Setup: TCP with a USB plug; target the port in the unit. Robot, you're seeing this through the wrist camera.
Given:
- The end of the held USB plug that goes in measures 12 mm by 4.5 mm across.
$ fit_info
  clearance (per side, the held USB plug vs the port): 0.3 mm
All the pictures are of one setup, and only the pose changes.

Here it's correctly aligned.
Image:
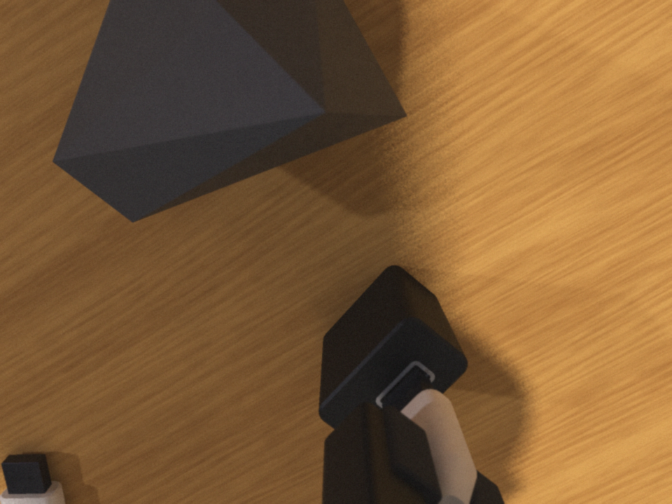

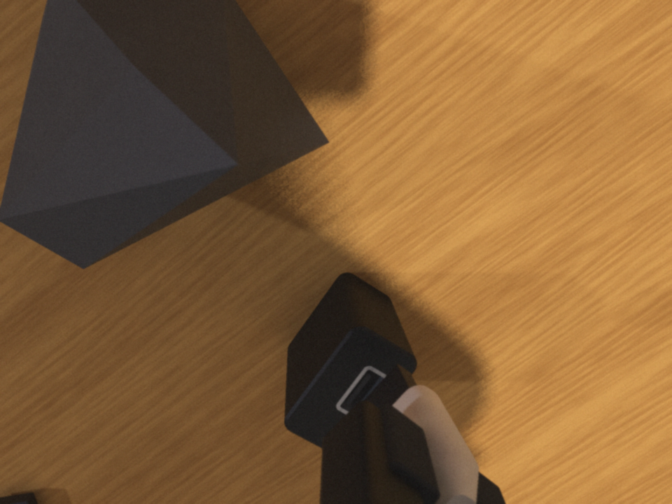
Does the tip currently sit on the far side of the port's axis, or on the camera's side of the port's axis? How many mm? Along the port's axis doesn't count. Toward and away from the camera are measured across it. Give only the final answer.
Camera's side, 5.6 mm

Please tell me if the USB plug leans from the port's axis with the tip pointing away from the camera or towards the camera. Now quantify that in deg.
Towards, 3 deg
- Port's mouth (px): (361, 392)
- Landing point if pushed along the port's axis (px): (381, 367)
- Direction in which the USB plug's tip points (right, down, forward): [-0.16, -0.32, 0.93]

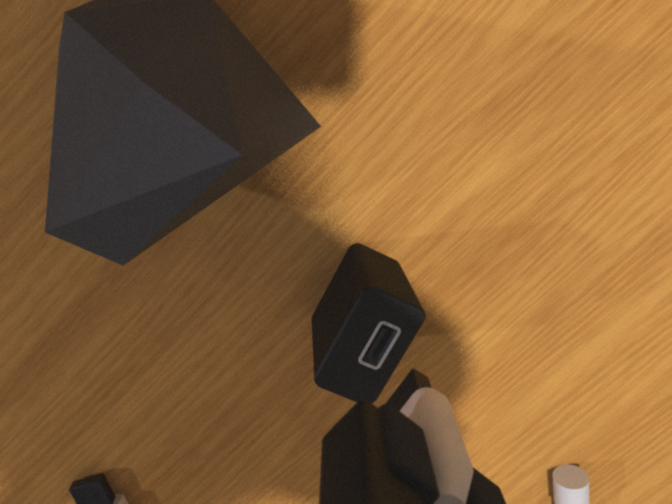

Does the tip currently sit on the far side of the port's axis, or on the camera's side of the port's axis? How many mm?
Camera's side, 1.5 mm

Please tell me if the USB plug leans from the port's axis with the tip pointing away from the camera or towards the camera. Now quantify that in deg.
Away, 3 deg
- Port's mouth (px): (379, 345)
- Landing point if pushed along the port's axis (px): (387, 337)
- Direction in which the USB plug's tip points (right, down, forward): [0.00, -0.28, 0.96]

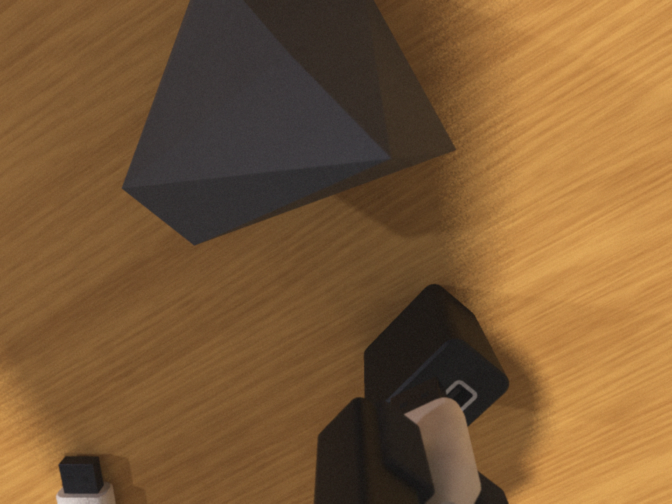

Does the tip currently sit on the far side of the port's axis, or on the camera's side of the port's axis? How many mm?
Camera's side, 8.6 mm

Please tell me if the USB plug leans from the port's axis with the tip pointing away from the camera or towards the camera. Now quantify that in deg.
Away, 1 deg
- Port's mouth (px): (448, 406)
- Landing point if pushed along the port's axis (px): (415, 380)
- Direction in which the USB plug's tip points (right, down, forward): [0.10, -0.28, 0.96]

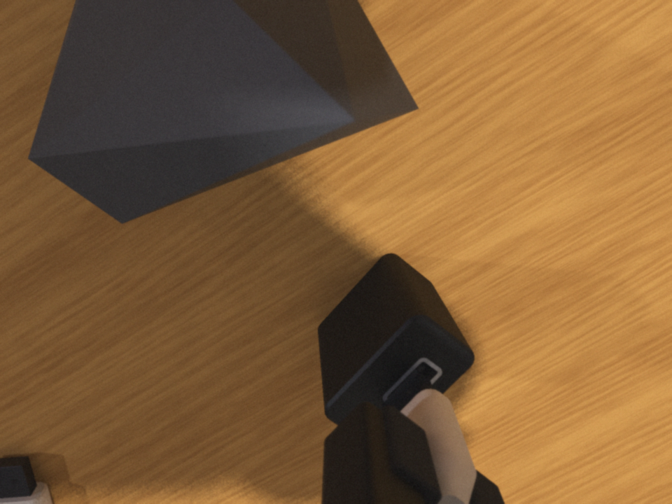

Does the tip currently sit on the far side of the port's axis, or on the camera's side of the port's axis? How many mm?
Far side, 1.0 mm

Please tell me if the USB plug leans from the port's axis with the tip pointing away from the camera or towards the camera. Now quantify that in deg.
Away, 5 deg
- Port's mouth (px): (412, 385)
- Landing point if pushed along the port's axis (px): (405, 391)
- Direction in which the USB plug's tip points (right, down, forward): [0.00, -0.28, 0.96]

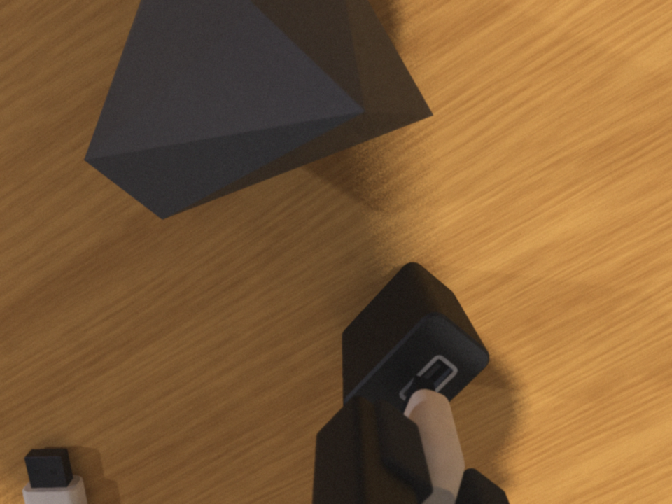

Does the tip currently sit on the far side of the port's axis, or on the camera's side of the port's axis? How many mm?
Far side, 0.9 mm

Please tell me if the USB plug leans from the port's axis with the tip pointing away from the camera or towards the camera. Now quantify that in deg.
Away, 5 deg
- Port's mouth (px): (428, 382)
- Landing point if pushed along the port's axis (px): (412, 390)
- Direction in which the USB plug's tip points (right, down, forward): [0.08, -0.21, 0.97]
